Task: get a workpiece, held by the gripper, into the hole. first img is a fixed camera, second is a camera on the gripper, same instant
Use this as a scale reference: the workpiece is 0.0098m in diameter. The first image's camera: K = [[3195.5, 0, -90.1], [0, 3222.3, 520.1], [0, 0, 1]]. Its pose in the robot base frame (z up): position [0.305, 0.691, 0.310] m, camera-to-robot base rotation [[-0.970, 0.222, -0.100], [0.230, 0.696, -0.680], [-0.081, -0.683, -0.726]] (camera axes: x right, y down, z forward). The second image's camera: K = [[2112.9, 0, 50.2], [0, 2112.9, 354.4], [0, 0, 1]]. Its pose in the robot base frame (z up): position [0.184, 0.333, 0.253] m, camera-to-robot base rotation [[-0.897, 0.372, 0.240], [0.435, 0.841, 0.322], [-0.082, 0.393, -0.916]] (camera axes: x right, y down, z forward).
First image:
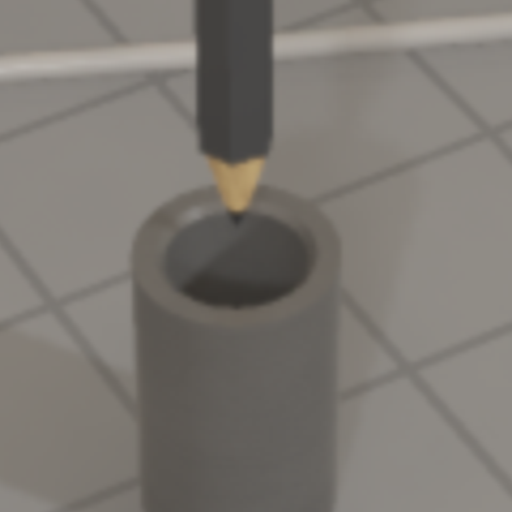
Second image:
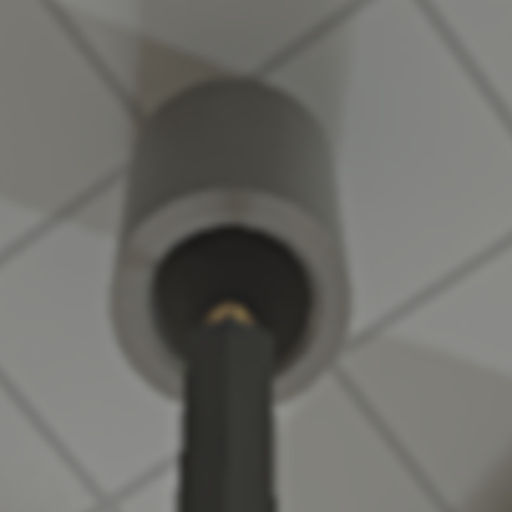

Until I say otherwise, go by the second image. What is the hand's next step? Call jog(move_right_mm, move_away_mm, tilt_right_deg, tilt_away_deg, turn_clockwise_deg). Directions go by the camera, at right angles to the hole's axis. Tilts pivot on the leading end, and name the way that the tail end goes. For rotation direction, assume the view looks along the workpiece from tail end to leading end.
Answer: jog(0.0, 1.2, 0, 0, 0)
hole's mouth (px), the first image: [236, 253]
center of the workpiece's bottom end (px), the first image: [237, 222]
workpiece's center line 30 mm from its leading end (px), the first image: [234, 27]
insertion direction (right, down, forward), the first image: [0.08, 0.68, 0.73]
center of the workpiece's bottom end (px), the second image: [229, 307]
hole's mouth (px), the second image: [230, 304]
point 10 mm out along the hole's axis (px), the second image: [229, 341]
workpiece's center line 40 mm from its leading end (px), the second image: [226, 479]
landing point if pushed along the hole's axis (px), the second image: [230, 293]
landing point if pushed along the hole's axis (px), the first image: [237, 246]
